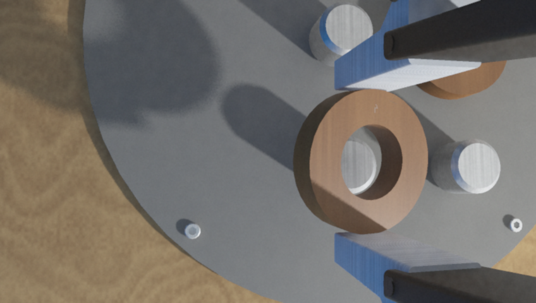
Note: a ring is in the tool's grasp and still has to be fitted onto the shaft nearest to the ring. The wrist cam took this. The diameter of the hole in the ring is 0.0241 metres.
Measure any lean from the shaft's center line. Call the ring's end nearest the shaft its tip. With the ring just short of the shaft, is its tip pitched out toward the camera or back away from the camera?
Out toward the camera

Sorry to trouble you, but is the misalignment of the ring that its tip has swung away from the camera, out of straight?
No

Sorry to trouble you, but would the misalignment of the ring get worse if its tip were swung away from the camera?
No

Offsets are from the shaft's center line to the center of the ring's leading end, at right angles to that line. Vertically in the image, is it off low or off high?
High

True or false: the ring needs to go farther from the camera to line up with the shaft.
True

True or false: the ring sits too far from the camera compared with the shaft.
False

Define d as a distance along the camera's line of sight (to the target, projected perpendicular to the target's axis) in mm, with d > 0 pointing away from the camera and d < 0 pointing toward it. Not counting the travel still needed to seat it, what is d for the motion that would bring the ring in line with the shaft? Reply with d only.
6.0

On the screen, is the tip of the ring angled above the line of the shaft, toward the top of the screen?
Yes
